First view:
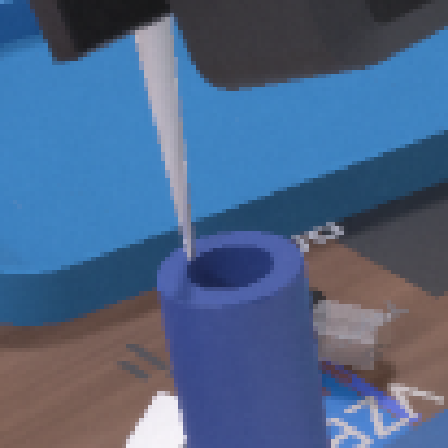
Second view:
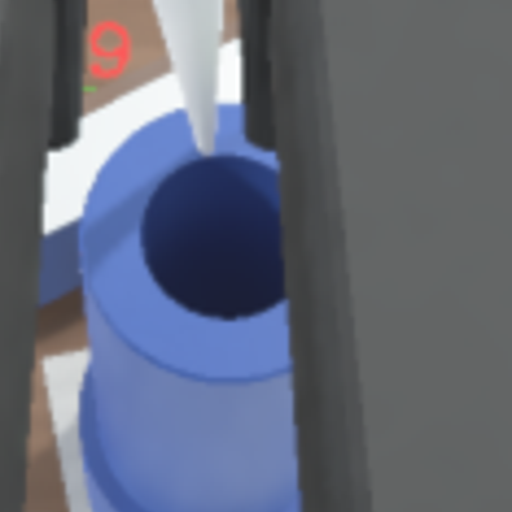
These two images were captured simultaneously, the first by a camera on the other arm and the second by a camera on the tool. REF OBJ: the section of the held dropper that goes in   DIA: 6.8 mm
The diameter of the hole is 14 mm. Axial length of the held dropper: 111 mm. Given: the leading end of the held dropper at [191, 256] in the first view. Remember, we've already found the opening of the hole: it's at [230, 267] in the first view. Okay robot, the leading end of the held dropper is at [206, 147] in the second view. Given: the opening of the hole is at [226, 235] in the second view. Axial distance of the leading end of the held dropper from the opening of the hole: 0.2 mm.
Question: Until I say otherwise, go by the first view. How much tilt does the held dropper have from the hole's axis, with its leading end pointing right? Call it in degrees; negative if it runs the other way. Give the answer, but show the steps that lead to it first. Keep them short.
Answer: Leading end at [191, 256]
30 mm back along its center line: [163, 95]
If it were straight, that would be at [162, 86]
The difference has a component of 0.1 px left
At about 6.6 px/mm, that's 0.1 / 6.6 = 0.0 mm
Its tail end leans asin(0.0 / 30) = 0° that way
Final answer: 0
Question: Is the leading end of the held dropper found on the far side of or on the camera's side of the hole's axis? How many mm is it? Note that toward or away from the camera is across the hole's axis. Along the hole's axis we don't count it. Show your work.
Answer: The first view: leading end at [191, 256], hole at [230, 267]
The second view: leading end at [206, 147], hole at [226, 235]
Let g be the gap along the axis, d the offset away from the first view's camera, and s the offset to the right in the first view
s ≈ -5.8 mm
In the first view it looks 2.7 mm out along the axis: 0.87 g + 0.5 d = 2.7
In the second view it looks 7.0 mm out along the axis: 0.34 g + 0.8 d - 0.49 s = 7.0
Solving: g = 0.2 mm, d = 5.1 mm
Final answer: far side, 5.1 mm
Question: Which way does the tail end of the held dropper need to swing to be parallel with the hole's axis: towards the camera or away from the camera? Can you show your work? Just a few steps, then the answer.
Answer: If it were straight, the held dropper would be seen about 61° from end-on
It's seen about 55° from end-on
Its tail end leans 61 - 55 = 6° towards the camera, so its leading end points away from the camera
Final answer: away
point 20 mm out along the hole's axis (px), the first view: [212, 155]
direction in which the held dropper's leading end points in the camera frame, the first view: [0.09, 0.78, 0.61]
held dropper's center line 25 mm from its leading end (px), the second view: [193, 35]
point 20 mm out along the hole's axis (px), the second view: [234, 138]
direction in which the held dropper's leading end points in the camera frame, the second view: [0.06, 0.49, 0.87]
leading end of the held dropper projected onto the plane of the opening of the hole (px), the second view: [206, 148]
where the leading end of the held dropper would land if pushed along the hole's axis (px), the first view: [191, 257]
